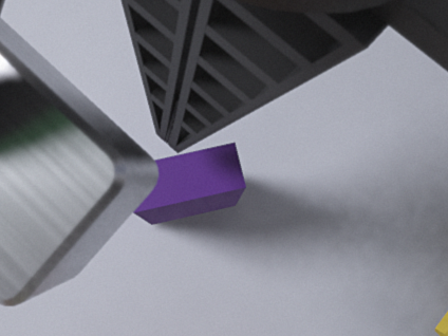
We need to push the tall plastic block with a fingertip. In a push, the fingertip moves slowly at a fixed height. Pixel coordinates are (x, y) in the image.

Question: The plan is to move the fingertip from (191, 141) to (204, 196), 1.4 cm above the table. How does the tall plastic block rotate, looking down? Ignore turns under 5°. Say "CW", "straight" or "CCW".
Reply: CW
